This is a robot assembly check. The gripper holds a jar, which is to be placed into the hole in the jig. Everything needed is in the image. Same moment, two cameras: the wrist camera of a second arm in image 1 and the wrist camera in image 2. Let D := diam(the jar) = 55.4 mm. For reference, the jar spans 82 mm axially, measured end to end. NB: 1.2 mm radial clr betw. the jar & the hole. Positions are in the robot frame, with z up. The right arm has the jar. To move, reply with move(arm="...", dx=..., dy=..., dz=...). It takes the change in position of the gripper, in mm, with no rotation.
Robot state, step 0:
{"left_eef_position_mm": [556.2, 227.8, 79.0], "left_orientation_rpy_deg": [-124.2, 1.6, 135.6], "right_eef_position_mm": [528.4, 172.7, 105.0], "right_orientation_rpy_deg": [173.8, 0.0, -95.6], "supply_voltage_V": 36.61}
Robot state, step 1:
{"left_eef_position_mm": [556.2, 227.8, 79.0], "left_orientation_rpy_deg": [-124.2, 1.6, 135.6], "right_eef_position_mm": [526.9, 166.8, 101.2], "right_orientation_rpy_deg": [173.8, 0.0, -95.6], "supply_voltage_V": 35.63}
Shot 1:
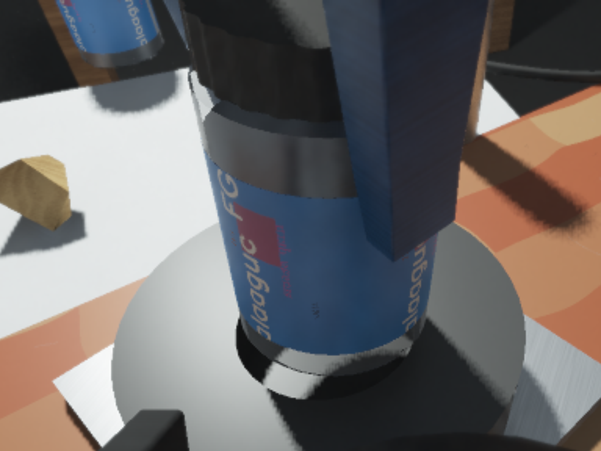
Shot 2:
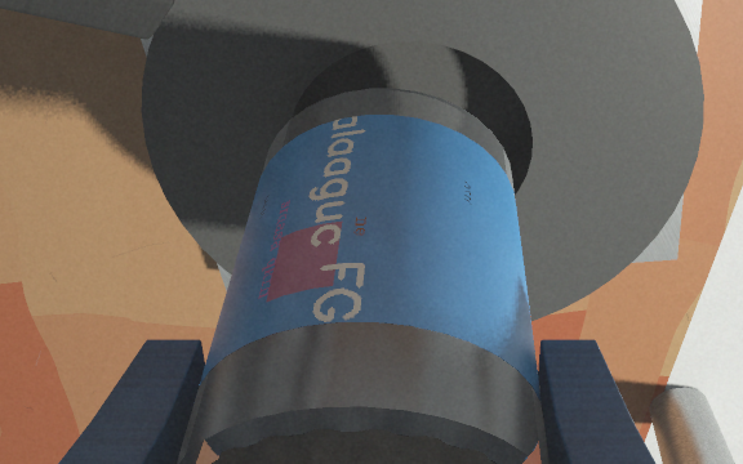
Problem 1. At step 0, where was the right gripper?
[528.4, 172.7, 105.0]

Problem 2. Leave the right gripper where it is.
move(arm="right", dx=0.0, dy=0.0, dz=0.0)

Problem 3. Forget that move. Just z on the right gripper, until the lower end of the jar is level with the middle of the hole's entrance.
move(arm="right", dx=0.0, dy=0.0, dz=-9.8)
